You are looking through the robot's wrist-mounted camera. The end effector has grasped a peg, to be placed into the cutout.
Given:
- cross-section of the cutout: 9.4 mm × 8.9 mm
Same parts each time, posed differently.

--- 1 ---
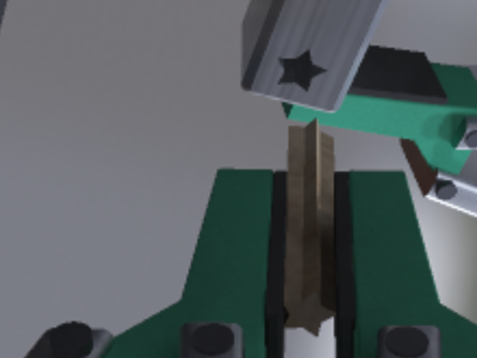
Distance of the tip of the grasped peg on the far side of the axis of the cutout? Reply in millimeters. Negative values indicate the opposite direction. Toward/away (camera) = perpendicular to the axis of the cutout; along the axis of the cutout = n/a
-1.6
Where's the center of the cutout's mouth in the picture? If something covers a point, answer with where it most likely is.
(299, 70)
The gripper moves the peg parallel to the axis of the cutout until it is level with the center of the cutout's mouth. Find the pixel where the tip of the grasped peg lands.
(304, 63)
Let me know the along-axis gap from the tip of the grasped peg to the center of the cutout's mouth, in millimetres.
20.4 mm

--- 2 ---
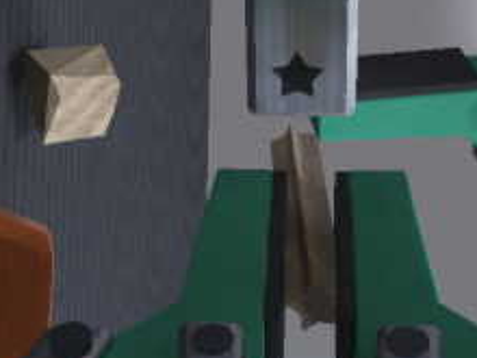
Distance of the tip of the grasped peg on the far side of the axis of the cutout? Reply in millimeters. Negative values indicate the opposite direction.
4.5
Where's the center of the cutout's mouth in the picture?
(297, 76)
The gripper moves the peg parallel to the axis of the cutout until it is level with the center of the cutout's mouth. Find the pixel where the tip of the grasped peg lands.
(295, 100)
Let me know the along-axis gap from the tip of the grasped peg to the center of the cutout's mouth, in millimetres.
15.0 mm

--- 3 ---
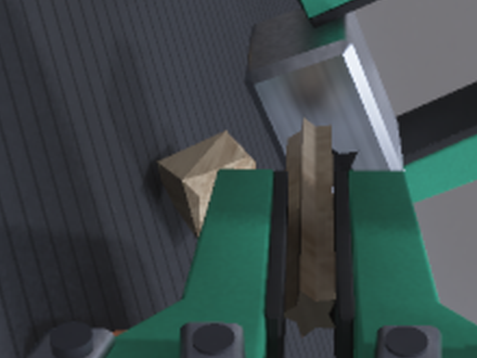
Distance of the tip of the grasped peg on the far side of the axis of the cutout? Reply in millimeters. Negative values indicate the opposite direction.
-9.3
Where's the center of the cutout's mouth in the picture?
(335, 166)
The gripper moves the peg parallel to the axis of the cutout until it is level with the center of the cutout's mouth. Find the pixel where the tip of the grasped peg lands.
(311, 118)
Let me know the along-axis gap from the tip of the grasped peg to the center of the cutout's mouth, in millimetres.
6.4 mm

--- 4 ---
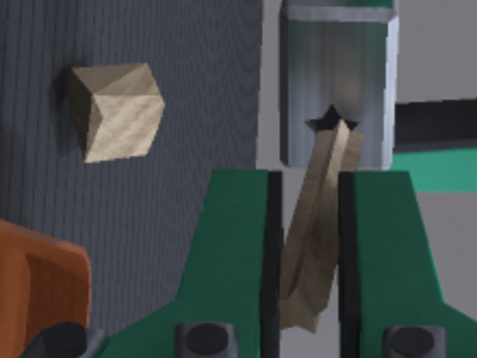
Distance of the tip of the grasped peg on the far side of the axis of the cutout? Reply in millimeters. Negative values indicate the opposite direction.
-0.6
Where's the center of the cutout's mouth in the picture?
(331, 130)
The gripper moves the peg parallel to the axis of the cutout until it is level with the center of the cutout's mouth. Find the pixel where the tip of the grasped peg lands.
(342, 127)
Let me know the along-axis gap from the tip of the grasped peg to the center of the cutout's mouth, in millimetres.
4.0 mm

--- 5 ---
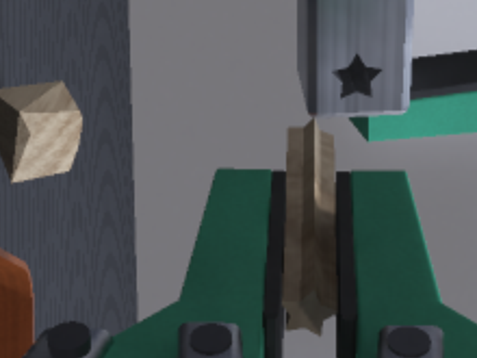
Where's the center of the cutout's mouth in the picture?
(356, 78)
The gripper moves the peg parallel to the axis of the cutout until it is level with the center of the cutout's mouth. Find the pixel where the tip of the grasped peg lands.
(296, 81)
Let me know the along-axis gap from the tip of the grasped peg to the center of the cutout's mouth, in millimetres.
21.9 mm

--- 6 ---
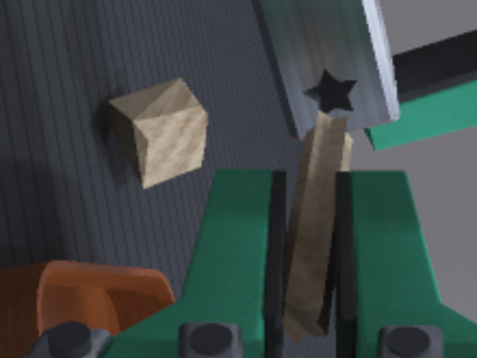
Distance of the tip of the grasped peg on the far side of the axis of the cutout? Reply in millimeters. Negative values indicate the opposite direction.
2.7
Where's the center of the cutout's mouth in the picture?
(331, 94)
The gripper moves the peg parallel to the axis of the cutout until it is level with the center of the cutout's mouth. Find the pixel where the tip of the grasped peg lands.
(329, 109)
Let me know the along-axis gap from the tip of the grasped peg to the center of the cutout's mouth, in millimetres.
6.6 mm

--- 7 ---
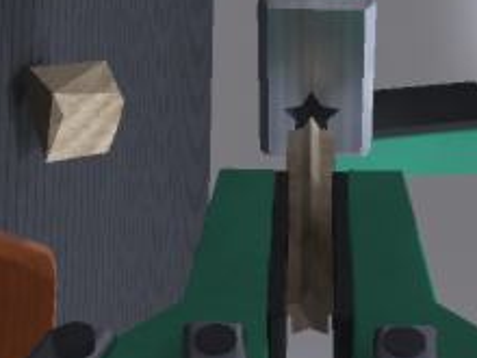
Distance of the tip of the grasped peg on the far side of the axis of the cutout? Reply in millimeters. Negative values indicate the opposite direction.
0.0
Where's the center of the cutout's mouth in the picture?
(311, 117)
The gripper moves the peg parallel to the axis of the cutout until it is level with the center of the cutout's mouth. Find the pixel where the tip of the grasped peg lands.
(311, 117)
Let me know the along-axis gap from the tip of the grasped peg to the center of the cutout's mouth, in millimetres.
6.9 mm

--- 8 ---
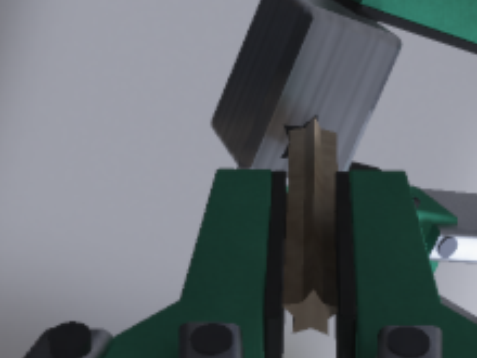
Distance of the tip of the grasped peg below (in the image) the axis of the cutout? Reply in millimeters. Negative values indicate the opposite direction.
-1.3
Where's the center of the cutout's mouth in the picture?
(305, 141)
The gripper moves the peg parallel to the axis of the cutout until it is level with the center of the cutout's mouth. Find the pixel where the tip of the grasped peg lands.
(308, 133)
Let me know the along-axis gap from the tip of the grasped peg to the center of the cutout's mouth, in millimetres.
2.1 mm
